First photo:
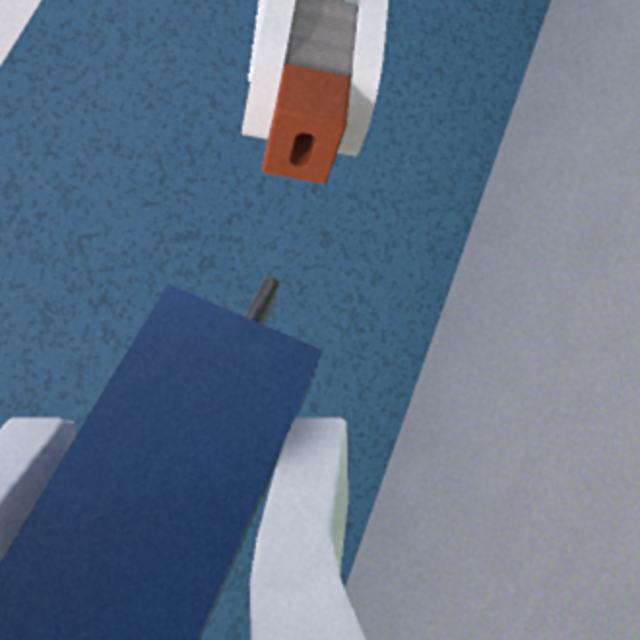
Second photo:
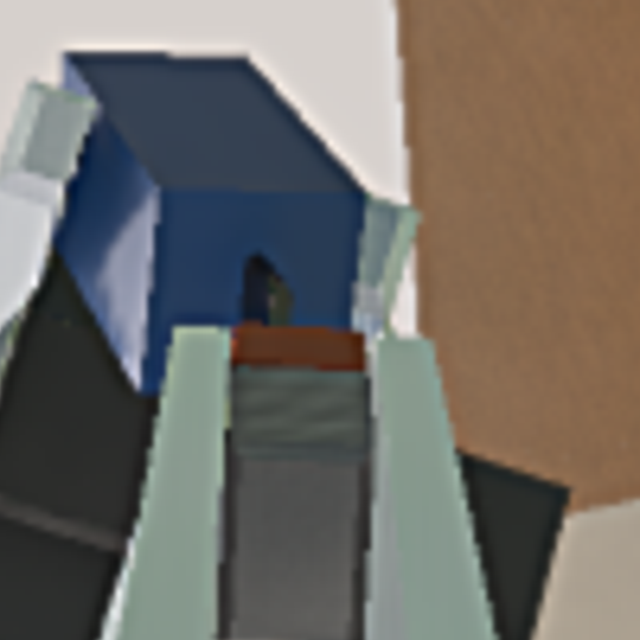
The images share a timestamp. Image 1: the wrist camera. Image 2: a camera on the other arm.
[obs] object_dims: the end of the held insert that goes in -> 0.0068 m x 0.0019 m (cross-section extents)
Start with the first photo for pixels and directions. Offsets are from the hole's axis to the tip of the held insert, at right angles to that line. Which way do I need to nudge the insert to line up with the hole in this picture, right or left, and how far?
Right, 1.3 mm
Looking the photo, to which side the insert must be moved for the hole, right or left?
Right
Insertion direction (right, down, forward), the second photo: [-0.04, 0.33, -0.94]
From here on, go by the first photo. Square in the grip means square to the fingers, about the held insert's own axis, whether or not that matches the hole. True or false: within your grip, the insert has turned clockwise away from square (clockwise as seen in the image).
True
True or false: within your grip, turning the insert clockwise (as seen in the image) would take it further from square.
True
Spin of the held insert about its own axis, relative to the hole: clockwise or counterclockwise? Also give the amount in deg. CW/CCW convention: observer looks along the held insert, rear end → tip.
Counterclockwise, 3.0 deg
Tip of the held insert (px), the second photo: [278, 328]
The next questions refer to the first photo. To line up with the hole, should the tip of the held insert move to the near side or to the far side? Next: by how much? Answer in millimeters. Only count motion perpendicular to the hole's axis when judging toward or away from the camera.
Far side, 0.1 mm
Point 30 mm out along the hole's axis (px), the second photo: [295, 293]
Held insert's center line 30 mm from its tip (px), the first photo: [134, 559]
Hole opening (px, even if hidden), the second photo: [294, 420]
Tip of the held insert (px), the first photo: [271, 288]
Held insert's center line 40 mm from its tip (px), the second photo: [156, 157]
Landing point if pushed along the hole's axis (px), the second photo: [276, 420]
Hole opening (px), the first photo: [302, 150]
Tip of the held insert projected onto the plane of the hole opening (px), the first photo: [292, 148]
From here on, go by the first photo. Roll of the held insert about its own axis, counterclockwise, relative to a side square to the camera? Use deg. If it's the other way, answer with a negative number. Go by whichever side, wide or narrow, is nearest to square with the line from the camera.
6.9
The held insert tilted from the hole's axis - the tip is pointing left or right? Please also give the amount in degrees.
Right, 17.0 deg
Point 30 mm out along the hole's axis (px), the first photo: [271, 365]
